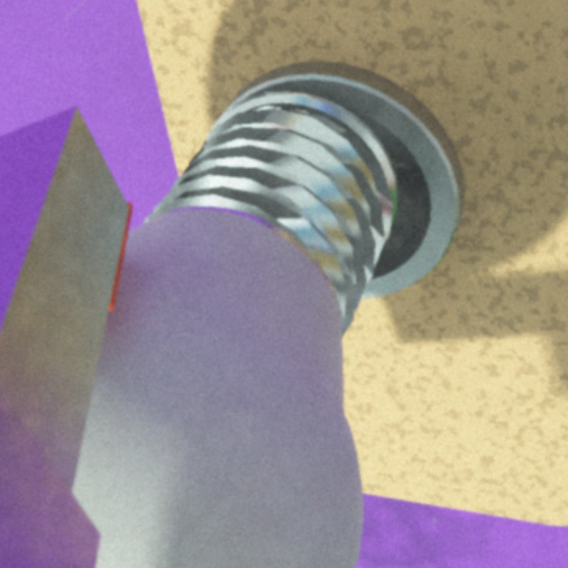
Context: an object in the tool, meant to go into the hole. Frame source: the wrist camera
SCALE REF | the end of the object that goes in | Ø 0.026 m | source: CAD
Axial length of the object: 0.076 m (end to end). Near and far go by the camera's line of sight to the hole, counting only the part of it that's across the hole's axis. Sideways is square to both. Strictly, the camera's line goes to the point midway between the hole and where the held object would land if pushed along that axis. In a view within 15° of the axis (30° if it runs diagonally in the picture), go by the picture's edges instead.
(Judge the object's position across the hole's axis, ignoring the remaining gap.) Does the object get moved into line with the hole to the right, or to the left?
right
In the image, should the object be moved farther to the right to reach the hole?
Yes
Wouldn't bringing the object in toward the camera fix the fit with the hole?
No
